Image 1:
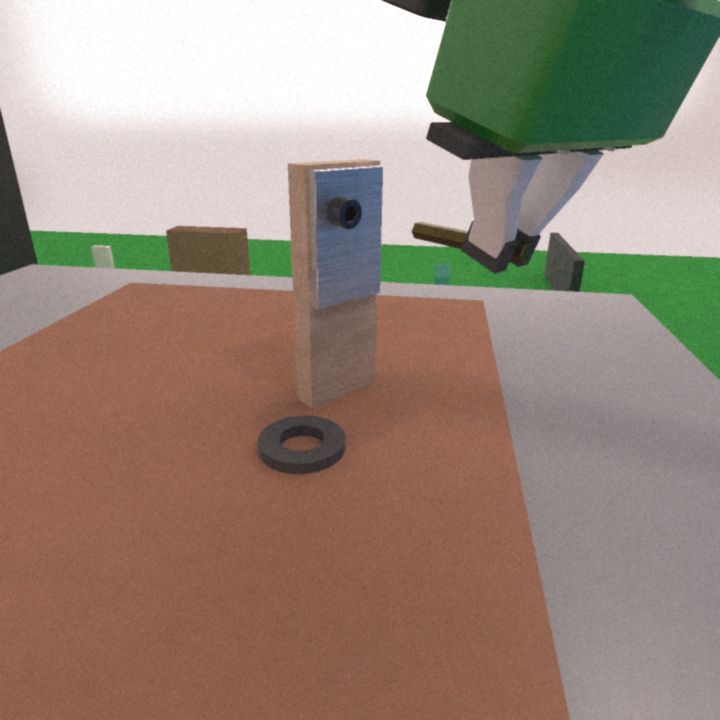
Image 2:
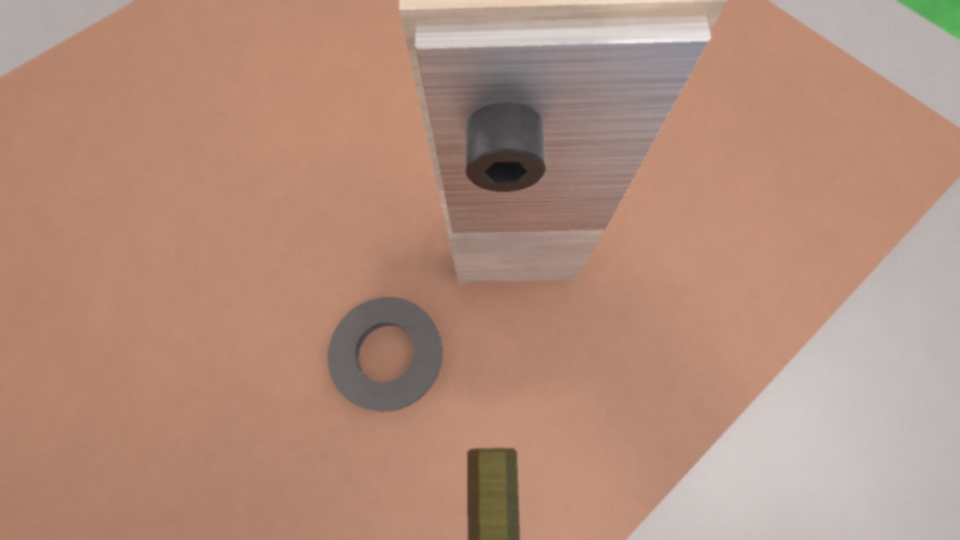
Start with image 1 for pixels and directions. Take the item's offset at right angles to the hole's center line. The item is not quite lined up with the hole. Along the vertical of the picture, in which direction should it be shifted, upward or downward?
Upward

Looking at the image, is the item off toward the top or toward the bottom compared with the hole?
It's off toward the bottom of the image.

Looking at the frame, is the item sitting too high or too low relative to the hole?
Too low

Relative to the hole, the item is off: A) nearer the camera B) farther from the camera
A

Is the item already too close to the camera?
Yes

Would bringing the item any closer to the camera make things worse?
Yes
